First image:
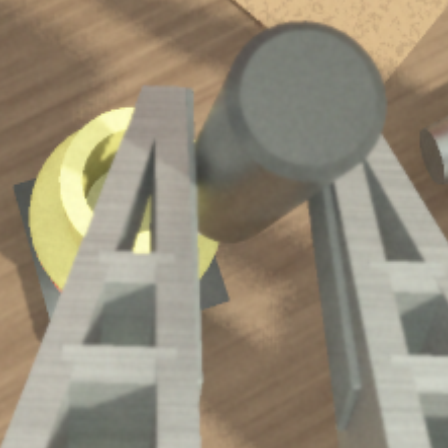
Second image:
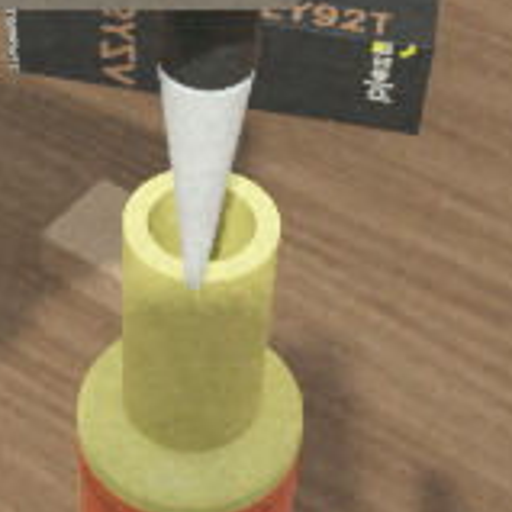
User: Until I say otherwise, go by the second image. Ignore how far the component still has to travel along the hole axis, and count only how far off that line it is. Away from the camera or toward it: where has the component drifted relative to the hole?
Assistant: Toward it

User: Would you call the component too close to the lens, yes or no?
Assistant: Yes
